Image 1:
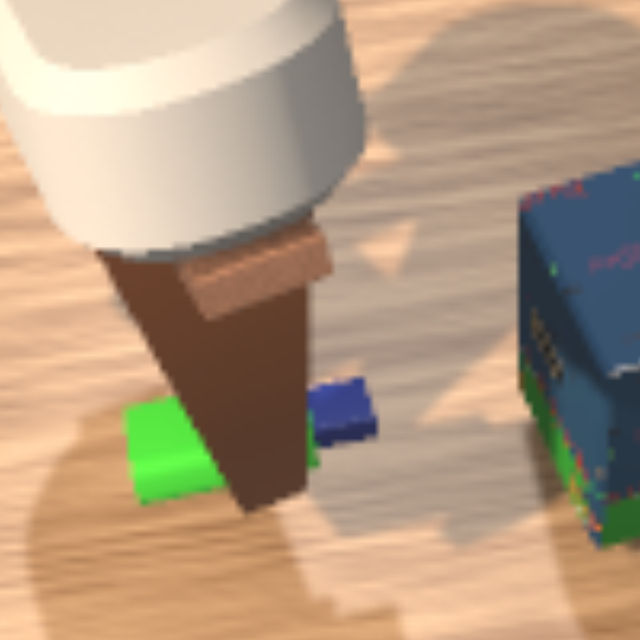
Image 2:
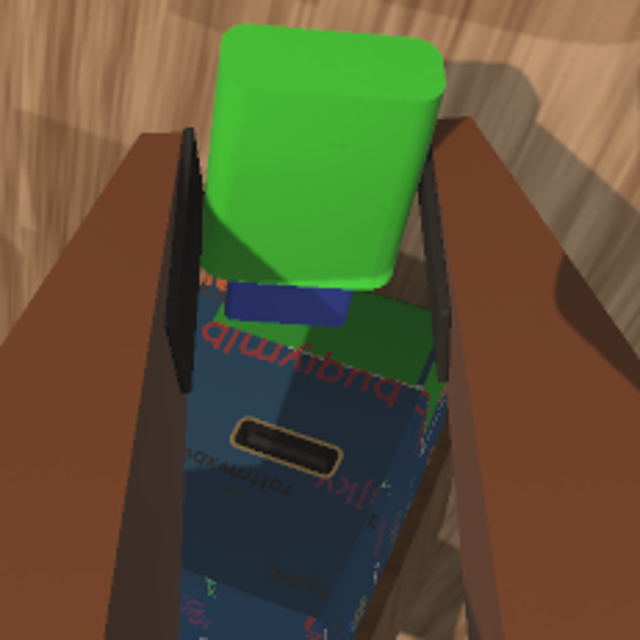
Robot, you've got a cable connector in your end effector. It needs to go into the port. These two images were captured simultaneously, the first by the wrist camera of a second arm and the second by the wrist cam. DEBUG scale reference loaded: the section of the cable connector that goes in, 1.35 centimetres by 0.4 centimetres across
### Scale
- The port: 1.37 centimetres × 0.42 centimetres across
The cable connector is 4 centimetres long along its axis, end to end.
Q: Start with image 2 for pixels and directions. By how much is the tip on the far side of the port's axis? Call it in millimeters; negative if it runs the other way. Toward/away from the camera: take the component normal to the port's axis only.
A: 0.0
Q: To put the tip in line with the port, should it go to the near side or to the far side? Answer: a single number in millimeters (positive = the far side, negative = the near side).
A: 0.0
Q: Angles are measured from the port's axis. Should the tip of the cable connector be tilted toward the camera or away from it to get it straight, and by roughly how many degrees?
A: Toward the camera, 2.9°
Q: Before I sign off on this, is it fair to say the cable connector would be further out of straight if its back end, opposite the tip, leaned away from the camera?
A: No
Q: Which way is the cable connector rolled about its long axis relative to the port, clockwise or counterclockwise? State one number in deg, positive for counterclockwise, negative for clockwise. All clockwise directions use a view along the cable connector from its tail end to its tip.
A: 22.7
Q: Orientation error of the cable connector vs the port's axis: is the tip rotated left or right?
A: left
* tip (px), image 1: (371, 406)
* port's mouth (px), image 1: (547, 349)
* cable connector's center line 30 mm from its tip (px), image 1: (190, 443)
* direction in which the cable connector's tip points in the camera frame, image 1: [0.96, -0.20, 0.20]
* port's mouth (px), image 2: (286, 447)
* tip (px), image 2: (284, 310)
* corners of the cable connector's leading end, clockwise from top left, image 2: (225, 291), (344, 299), (345, 328), (223, 320)
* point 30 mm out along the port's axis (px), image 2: (284, 314)
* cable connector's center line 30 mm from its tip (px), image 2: (319, 134)
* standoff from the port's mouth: 30.8 mm
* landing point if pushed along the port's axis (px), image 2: (286, 447)
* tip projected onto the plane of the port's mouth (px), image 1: (547, 349)
